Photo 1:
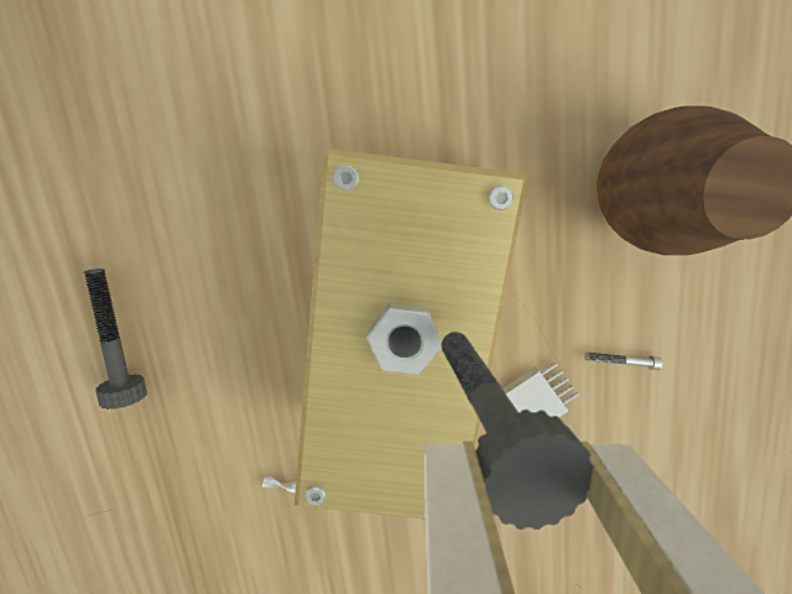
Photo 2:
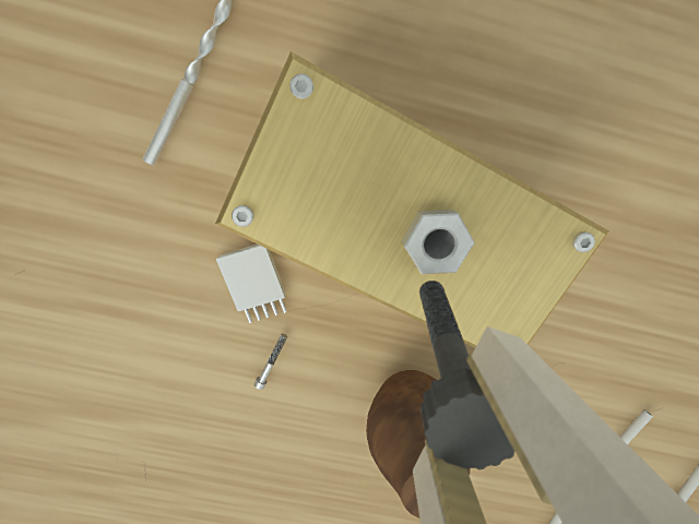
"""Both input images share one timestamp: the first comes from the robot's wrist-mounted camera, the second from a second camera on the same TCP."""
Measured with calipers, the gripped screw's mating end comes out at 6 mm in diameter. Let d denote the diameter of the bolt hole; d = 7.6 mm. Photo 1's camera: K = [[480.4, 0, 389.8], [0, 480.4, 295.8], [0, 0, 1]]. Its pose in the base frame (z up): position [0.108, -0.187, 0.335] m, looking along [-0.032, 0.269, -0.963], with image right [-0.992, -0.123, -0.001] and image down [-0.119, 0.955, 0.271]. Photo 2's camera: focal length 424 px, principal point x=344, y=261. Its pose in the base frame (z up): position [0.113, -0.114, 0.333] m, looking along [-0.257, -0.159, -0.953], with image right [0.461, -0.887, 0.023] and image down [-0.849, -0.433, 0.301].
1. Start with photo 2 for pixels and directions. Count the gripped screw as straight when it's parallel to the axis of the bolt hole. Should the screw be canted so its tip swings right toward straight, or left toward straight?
Left

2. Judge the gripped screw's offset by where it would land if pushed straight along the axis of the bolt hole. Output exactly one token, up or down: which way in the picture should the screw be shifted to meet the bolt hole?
up

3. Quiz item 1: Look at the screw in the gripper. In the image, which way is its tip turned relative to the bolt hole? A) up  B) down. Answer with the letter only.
A

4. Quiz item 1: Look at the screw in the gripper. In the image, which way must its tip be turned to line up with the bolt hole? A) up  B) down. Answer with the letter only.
B
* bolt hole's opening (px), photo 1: x=404, y=343
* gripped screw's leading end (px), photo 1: x=454, y=344
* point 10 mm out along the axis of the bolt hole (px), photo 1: x=406, y=361
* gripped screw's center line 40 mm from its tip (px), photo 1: x=526, y=462
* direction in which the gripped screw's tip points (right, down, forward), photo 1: [-0.11, -0.30, 0.95]
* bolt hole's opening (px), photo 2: x=439, y=244
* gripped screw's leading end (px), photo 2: x=431, y=290
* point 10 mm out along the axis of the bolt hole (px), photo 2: x=450, y=257
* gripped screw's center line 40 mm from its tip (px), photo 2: x=469, y=411
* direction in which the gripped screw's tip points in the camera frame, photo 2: [0.05, -0.39, 0.92]
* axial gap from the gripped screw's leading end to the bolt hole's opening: 4.1 mm
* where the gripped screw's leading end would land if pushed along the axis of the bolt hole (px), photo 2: x=427, y=284
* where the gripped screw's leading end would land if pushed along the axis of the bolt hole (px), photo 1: x=451, y=337
